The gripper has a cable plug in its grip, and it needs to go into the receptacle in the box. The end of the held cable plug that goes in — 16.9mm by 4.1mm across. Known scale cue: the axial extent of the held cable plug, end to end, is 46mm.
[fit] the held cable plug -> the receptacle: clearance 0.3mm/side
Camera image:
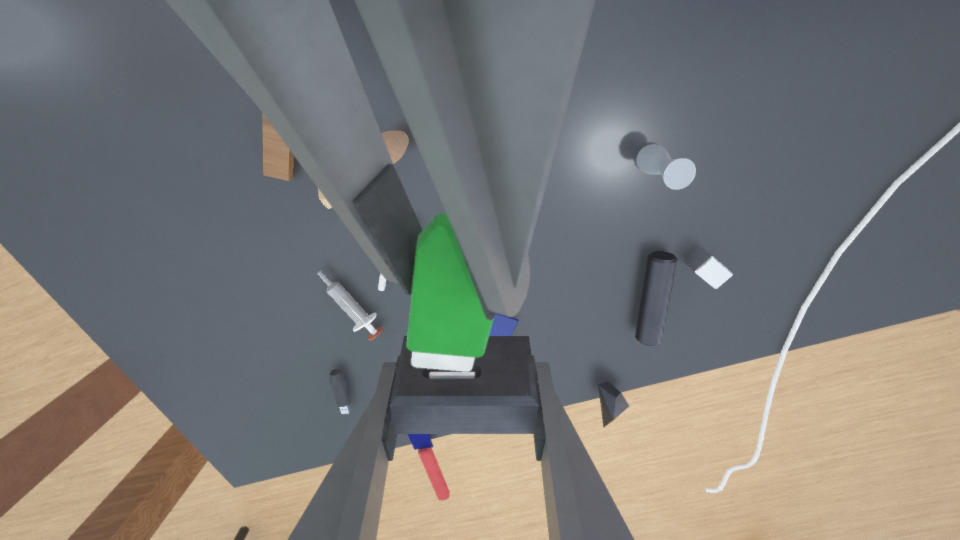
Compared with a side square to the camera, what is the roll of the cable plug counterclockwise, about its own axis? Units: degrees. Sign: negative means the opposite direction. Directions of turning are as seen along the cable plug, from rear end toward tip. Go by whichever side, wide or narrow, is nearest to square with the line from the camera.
6
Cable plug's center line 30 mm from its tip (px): (457, 280)
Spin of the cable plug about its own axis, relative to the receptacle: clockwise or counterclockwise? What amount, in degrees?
Counterclockwise, 2 degrees
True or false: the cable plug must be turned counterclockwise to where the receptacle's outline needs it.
False
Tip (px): (441, 364)
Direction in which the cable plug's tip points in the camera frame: [-0.18, 0.79, 0.59]
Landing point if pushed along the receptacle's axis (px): (443, 383)
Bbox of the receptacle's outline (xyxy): [422, 365, 481, 378]
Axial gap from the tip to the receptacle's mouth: 8.5 mm
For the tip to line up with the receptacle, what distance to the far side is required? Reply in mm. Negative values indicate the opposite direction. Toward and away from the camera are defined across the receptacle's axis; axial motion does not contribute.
3.8
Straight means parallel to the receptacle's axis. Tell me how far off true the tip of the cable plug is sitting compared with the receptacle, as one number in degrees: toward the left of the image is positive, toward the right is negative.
10°
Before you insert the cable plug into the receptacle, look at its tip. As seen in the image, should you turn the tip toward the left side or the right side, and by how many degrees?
The right side, 10 degrees
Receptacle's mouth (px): (452, 372)
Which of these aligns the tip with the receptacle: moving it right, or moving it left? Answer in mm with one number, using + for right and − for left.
2.7
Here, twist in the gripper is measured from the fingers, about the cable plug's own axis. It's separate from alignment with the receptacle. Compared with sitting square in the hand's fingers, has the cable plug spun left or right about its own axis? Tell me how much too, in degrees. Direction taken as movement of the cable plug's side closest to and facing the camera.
Right, 33 degrees
